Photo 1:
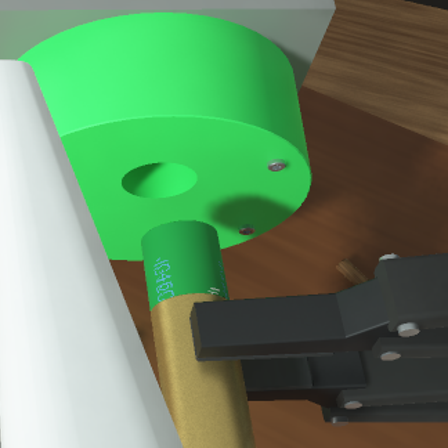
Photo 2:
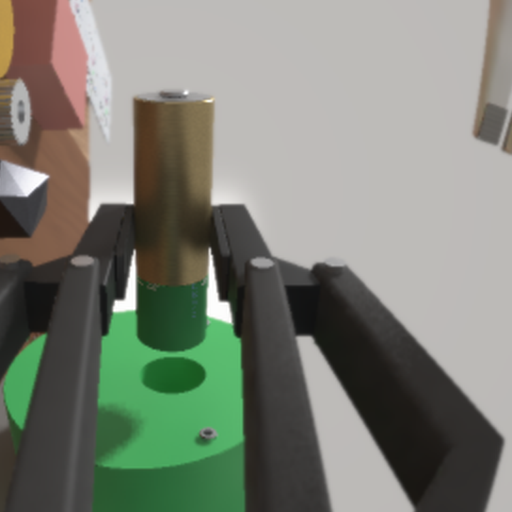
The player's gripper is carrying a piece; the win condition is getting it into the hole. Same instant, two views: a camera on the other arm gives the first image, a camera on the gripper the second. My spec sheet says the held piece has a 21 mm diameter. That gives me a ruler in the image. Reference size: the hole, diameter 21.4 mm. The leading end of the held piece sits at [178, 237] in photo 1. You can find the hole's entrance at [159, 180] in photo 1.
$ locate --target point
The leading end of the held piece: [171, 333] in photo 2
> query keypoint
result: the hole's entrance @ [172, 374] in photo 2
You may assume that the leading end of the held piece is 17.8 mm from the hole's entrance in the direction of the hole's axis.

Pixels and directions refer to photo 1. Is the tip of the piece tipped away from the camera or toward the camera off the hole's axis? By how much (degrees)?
away, 1°
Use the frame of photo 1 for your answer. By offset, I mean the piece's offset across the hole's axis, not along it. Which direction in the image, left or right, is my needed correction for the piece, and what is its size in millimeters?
Left, 3.9 mm
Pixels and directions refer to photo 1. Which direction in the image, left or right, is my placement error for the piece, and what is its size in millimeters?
Right, 3.9 mm
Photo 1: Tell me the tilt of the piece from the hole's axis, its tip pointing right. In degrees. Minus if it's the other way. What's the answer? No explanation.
-3
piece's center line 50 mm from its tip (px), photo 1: [206, 414]
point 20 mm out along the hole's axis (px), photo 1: [165, 244]
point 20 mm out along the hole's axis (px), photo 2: [171, 320]
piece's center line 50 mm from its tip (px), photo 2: [173, 171]
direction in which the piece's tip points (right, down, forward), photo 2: [0.00, 0.95, 0.30]
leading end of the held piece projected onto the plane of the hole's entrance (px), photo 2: [172, 381]
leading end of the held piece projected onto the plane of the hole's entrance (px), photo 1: [173, 180]
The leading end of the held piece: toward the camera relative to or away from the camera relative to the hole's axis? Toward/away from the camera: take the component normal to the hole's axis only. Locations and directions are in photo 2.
toward
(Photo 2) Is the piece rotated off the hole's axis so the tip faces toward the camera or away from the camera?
away
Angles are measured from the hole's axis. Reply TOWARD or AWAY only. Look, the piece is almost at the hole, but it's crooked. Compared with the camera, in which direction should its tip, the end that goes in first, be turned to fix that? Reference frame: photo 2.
TOWARD
